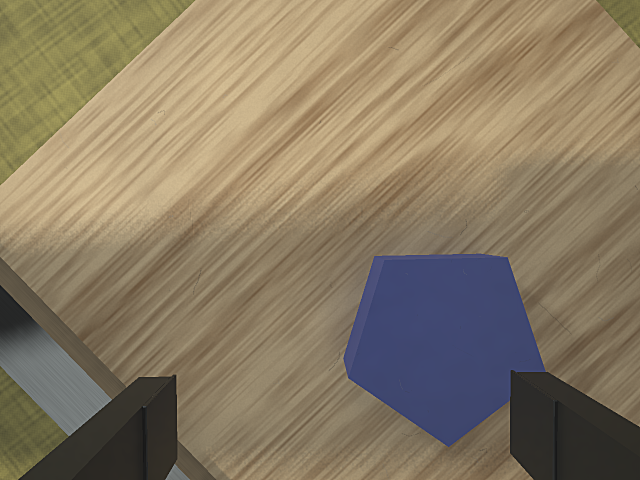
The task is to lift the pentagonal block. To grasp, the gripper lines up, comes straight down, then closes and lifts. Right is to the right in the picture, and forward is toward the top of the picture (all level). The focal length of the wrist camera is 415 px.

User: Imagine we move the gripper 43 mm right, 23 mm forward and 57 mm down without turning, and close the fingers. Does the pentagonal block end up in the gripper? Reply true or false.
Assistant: true

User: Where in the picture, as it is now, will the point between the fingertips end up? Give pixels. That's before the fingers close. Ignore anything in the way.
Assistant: (442, 292)
